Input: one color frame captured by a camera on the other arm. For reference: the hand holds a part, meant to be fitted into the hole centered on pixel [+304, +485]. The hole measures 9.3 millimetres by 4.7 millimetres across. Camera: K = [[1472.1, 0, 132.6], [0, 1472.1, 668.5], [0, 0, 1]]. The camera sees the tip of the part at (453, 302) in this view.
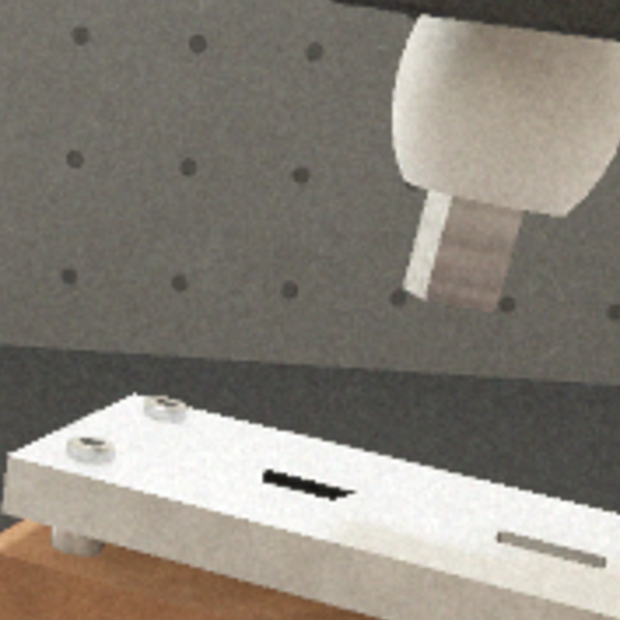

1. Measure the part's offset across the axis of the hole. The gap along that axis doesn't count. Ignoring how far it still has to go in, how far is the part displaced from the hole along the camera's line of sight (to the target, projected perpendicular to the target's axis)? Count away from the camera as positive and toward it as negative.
-3.7 mm

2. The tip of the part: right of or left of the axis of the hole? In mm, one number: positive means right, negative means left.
9.1

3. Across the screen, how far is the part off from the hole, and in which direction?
9.1 mm to the right

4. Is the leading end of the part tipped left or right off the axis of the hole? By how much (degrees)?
2° left

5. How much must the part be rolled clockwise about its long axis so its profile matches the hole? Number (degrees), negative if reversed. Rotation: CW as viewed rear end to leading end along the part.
24
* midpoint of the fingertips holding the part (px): (536, 32)
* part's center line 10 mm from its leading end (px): (488, 178)
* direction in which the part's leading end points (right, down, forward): [-0.19, 0.89, 0.42]
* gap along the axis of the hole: 19.0 mm
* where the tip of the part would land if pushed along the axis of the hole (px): (402, 517)
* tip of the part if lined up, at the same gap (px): (348, 275)
